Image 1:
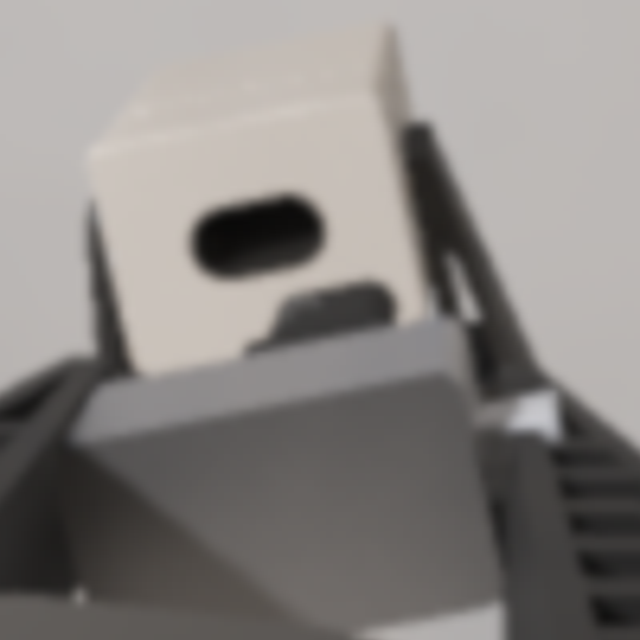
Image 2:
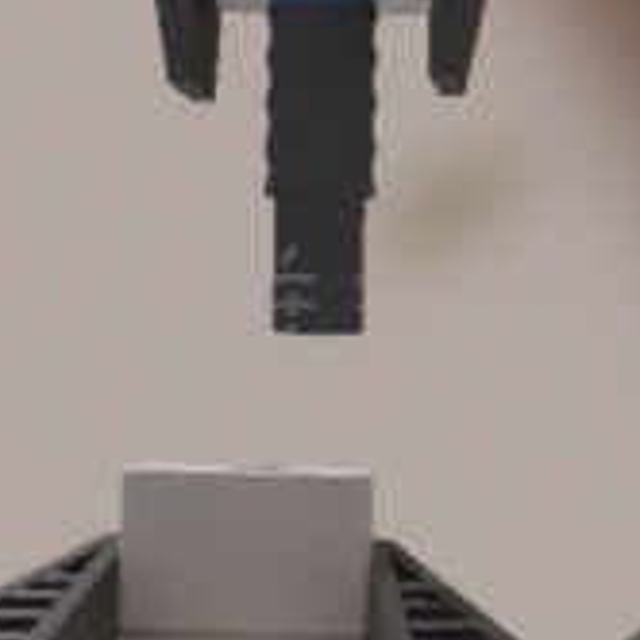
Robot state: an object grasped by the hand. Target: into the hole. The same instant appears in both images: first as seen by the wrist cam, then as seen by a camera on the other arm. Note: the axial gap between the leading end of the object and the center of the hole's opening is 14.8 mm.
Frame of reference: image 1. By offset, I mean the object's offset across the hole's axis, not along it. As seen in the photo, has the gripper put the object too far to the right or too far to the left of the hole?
It has put it too far to the right.
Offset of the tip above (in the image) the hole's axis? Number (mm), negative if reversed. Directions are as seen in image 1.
-3
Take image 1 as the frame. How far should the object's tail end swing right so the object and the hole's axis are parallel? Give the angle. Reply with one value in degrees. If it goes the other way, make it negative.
1
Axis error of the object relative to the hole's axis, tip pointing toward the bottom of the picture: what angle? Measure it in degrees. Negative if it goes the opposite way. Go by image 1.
1
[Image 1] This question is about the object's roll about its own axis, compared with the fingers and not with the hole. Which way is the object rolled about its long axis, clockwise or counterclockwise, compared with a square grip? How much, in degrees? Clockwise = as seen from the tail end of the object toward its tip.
14 degrees counterclockwise
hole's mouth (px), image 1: (258, 237)
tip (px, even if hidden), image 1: (337, 313)
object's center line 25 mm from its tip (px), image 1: (312, 402)
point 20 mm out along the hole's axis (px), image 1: (236, 298)
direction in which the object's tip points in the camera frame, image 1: [0.02, -0.16, 0.99]
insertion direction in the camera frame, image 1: [0.00, -0.19, 0.98]
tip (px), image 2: (318, 332)
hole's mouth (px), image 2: (252, 469)
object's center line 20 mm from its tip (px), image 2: (320, 149)
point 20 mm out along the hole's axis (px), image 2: (258, 286)
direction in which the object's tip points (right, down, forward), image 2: [-0.01, 0.99, -0.11]
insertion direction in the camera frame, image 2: [-0.03, 1.00, -0.08]
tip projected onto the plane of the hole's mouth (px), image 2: (314, 471)
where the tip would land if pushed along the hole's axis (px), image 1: (345, 267)
